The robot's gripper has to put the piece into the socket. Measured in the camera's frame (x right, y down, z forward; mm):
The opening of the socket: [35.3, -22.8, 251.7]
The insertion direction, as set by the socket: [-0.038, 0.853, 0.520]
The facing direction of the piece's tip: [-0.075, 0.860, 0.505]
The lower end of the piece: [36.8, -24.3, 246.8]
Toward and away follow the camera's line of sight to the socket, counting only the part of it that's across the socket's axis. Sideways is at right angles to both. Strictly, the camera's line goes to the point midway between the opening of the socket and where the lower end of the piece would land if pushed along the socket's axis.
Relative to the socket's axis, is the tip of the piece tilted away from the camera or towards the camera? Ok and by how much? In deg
towards, 1 degree

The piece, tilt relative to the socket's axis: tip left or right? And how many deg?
left, 2 degrees

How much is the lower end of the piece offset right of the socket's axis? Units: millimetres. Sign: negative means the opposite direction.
2

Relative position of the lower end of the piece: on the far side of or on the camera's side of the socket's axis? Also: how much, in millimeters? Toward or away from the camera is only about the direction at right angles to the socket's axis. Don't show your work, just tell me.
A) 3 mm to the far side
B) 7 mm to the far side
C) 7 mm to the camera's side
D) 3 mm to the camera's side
D
